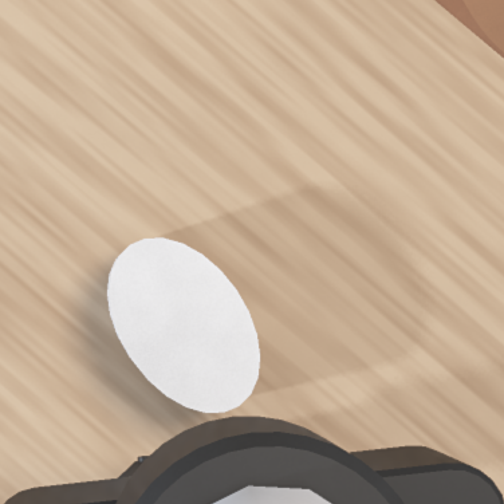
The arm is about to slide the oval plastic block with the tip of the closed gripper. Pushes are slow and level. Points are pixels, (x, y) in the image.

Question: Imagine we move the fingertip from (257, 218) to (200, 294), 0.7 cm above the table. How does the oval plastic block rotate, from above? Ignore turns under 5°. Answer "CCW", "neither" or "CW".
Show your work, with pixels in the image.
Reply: In the image, it goes mostly down.
The center of mass is at (180, 324).
The push's line passes through the center of mass.
Pushing down, through the center of mass, slides it with almost no turn.
Answer: neither
